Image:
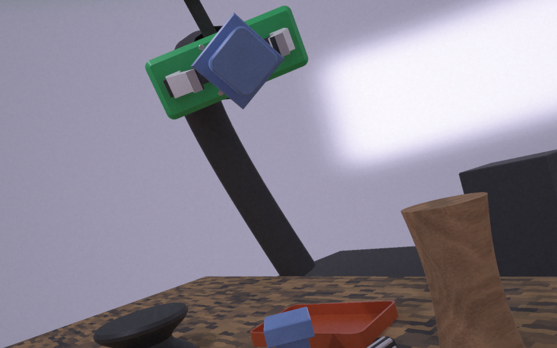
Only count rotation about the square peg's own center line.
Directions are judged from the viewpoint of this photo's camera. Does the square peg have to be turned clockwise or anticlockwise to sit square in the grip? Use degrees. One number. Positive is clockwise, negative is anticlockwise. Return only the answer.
28

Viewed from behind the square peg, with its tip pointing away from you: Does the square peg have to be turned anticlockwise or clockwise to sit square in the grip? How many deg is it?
anticlockwise, 28 degrees

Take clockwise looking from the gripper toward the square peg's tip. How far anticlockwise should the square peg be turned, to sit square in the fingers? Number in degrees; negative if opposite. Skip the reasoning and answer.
28

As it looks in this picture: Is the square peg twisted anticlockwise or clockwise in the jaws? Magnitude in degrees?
anticlockwise, 28 degrees
